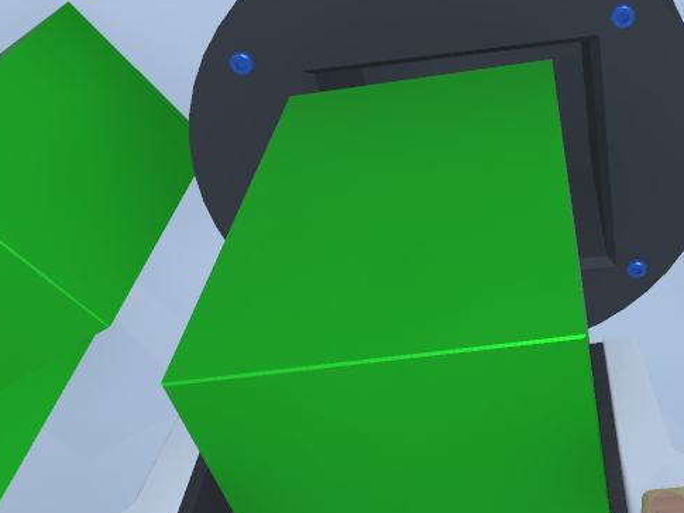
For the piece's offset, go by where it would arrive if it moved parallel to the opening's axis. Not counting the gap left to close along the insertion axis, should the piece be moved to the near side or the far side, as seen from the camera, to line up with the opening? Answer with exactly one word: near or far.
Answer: near

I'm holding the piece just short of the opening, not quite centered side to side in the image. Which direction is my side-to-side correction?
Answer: Rightward.
